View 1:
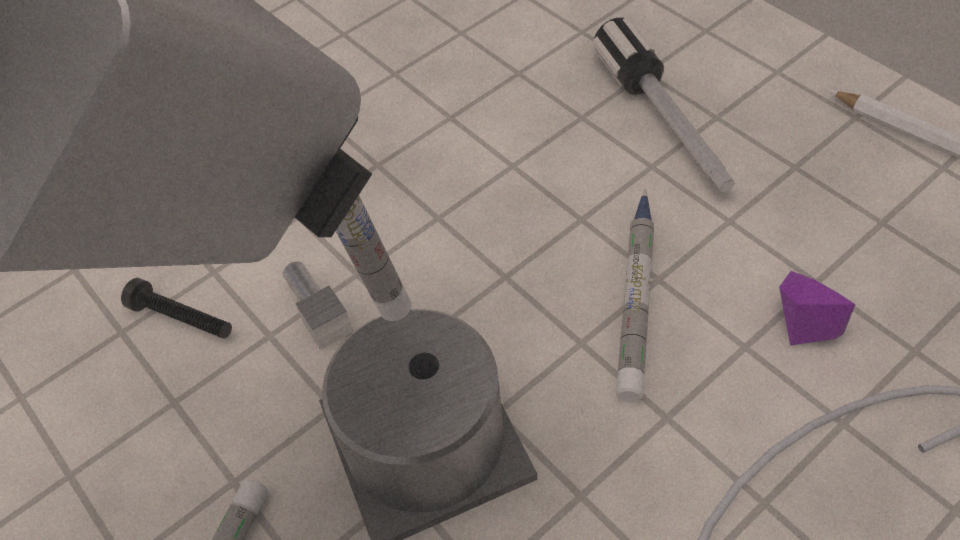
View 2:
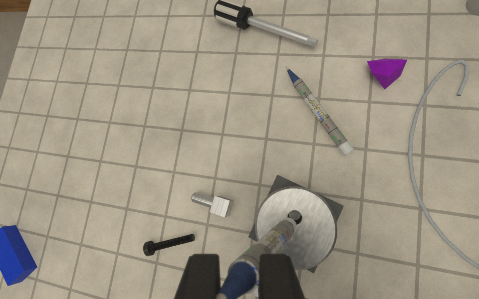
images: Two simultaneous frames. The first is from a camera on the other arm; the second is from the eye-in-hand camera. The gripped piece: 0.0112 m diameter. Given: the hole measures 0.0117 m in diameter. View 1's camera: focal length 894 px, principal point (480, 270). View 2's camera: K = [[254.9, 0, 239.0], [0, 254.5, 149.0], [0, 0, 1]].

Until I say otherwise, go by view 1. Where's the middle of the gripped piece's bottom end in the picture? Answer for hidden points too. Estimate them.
(396, 309)
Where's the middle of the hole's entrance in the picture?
(423, 366)
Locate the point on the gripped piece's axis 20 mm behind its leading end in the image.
(378, 273)
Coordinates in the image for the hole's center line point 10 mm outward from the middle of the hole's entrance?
(420, 352)
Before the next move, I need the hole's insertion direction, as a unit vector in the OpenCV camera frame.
[0.07, 0.59, 0.80]
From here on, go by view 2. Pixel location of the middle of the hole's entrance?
(294, 217)
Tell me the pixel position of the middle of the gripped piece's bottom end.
(288, 225)
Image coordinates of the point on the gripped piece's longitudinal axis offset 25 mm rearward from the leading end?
(281, 233)
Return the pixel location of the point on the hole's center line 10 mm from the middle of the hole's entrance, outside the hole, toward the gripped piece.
(294, 218)
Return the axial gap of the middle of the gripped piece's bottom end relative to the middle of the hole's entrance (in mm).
37.3
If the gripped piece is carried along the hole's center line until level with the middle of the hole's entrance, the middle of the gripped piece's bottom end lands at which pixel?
(289, 220)
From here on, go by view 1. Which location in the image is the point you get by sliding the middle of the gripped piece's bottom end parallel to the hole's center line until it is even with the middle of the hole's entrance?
(410, 364)
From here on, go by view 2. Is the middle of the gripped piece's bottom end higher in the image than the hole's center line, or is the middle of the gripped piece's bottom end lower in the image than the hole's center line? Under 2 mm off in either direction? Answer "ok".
lower
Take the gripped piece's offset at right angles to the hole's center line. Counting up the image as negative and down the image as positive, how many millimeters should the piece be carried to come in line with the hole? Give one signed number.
-2.7 mm
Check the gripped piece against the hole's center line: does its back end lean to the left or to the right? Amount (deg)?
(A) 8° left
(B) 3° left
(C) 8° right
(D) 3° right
A
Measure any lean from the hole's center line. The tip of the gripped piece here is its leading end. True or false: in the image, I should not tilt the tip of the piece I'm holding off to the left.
False
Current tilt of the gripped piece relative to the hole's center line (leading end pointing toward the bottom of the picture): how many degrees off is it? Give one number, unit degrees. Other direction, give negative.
-4
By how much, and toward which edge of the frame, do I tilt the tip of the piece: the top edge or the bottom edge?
4° toward the bottom edge
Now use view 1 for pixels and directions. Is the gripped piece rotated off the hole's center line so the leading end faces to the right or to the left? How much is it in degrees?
8° right
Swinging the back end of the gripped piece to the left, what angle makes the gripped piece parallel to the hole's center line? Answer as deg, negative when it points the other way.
-8
